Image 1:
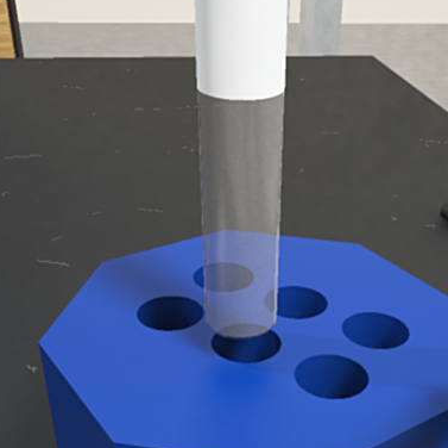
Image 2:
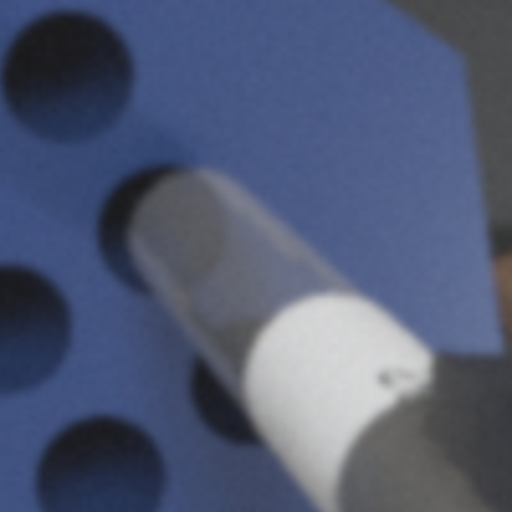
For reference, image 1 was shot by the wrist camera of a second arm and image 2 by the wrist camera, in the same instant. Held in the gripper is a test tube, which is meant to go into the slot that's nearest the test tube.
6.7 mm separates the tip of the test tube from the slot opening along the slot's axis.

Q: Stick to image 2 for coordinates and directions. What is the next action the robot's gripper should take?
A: Move the test tube 2 mm left and 2 mm down in the image. Then slide it straight in.

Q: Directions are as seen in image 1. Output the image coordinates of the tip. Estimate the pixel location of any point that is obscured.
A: (241, 321)

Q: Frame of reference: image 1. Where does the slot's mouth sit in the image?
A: (246, 342)

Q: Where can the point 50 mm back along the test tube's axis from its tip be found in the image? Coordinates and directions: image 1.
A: (240, 65)

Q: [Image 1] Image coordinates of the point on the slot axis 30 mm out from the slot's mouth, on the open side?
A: (248, 210)

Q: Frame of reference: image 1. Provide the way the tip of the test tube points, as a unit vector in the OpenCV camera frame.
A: [-0.03, 0.82, 0.57]

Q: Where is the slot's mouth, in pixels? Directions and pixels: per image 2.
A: (162, 230)

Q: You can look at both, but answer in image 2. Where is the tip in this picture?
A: (194, 233)

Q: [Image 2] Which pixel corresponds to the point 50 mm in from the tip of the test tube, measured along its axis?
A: (343, 394)

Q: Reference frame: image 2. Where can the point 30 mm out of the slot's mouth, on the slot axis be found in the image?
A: (229, 315)

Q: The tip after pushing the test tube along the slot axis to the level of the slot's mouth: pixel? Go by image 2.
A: (180, 217)

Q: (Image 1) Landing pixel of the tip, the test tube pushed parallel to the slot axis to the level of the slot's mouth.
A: (240, 348)

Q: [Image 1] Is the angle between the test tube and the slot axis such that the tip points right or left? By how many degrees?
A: Right, 0.7 degrees

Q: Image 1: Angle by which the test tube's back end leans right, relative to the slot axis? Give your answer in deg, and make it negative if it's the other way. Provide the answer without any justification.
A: -0.7
